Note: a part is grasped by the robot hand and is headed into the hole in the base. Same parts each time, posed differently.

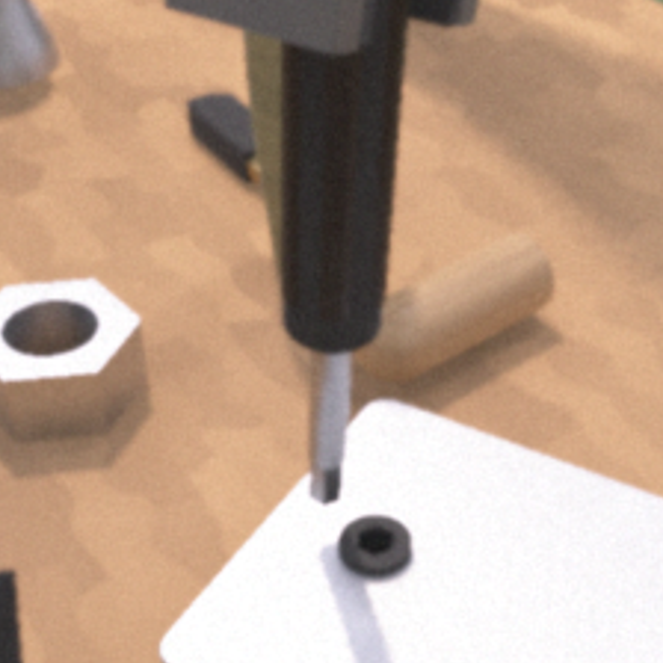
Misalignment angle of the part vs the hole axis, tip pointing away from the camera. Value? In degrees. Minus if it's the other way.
6
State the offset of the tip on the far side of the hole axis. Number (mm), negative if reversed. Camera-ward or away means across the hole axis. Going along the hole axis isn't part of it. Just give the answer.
5.2
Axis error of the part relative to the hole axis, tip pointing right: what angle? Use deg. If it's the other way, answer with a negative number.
-2
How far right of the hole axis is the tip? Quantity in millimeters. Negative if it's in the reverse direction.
-8.6
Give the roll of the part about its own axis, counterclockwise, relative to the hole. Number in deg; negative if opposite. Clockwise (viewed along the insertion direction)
-7
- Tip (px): x=325, y=494
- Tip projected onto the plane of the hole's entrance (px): x=325, y=518
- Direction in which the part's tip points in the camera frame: [-0.05, 0.64, 0.77]

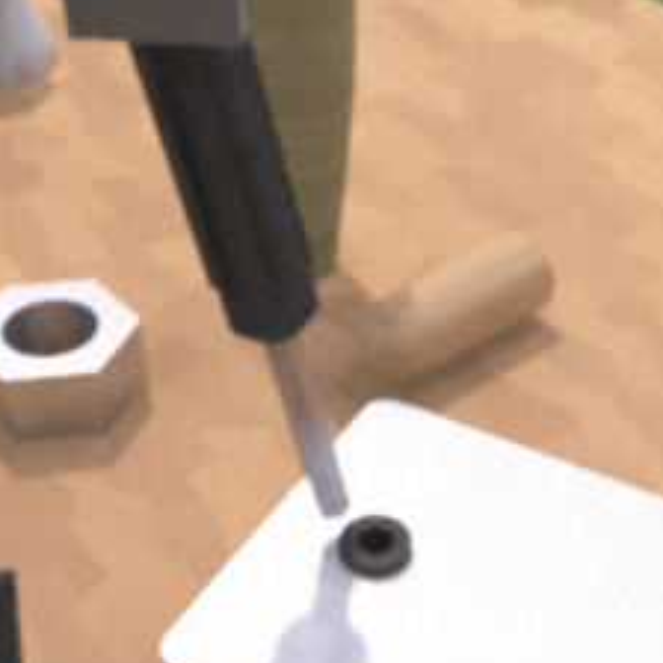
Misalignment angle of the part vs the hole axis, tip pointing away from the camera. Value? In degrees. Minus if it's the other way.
-7
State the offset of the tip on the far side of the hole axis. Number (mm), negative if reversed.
3.9
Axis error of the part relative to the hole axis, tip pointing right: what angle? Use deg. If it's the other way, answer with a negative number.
14
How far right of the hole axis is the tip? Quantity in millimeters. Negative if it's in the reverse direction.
-7.0
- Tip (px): x=335, y=510
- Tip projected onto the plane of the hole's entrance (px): x=335, y=523
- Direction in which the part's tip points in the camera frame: [0.22, 0.77, 0.60]

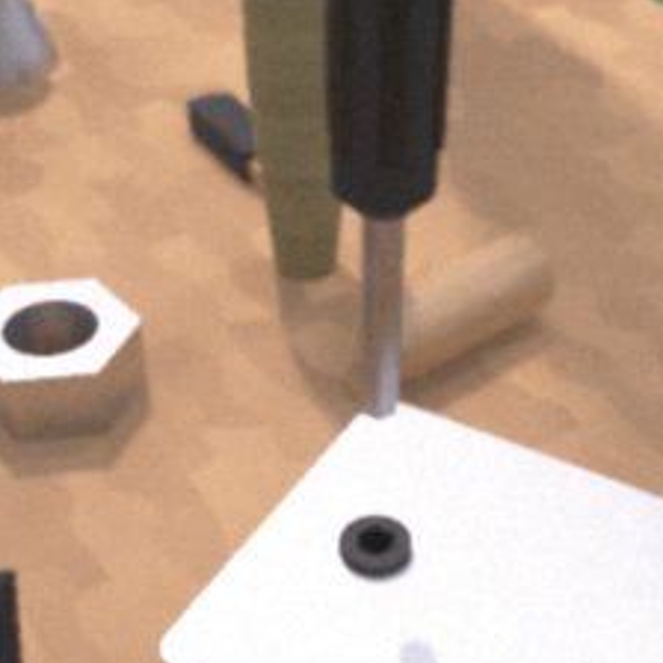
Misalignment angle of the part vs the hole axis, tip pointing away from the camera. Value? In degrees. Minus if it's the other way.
0
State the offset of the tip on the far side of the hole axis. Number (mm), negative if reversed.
0.0
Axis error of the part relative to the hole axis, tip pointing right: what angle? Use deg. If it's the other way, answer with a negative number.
0
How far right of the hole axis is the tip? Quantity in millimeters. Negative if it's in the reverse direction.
0.0
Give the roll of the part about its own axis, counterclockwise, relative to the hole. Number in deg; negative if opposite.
0
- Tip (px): x=378, y=410
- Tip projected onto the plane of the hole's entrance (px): x=375, y=540
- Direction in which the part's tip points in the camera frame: [-0.01, 0.71, 0.70]

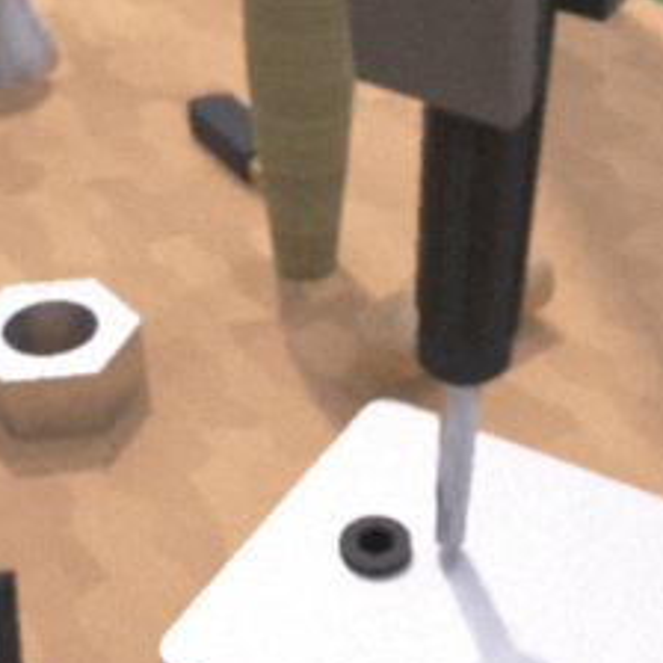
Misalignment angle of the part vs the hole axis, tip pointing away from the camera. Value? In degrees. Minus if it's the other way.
0
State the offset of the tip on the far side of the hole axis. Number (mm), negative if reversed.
1.3
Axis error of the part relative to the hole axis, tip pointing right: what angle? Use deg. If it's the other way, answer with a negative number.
0
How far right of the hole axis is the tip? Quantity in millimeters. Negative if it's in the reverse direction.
12.6
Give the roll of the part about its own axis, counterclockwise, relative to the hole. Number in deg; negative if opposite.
-3
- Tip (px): x=449, y=538
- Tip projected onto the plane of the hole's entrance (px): x=449, y=538
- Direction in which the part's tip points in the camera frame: [-0.01, 0.71, 0.70]

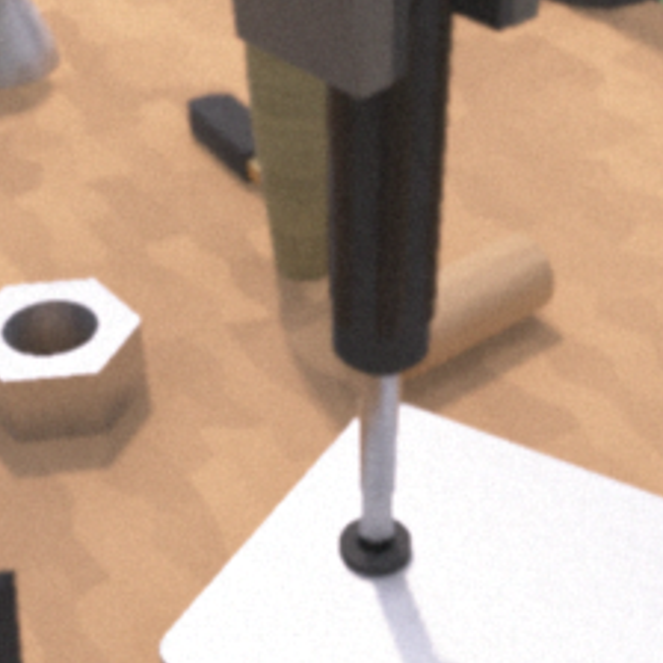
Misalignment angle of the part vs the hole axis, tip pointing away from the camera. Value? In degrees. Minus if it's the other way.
0
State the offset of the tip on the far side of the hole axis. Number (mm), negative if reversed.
0.2
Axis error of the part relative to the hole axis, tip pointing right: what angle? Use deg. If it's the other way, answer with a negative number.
0
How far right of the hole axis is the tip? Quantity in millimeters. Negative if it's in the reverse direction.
0.1
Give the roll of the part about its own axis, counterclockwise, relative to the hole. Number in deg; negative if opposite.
0
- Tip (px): x=376, y=530
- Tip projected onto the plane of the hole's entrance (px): x=376, y=539
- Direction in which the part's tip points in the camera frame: [-0.02, 0.71, 0.70]

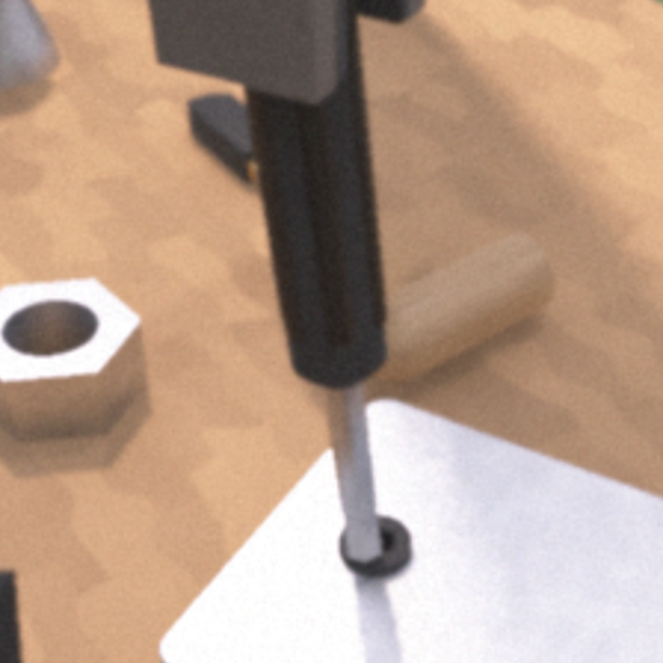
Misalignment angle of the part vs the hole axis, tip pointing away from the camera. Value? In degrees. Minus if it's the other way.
-3
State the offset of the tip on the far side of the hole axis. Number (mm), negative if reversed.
-4.0
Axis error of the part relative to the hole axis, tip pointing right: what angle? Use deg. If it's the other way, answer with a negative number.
6
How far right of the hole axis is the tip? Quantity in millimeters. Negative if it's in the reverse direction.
-1.8
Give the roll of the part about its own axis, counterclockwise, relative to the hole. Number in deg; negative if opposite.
3
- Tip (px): x=364, y=550
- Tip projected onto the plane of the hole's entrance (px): x=364, y=556
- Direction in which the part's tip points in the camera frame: [0.09, 0.75, 0.66]
